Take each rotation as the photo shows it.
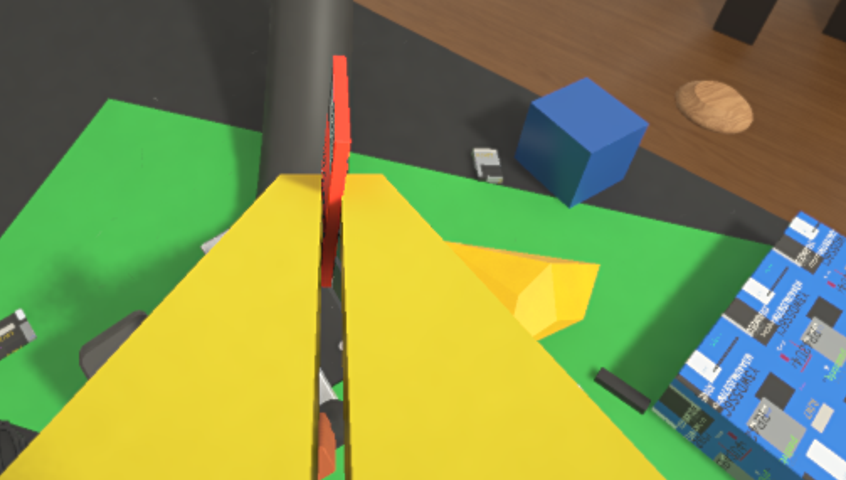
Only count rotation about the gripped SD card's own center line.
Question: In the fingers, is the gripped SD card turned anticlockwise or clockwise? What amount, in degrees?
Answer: 6° clockwise
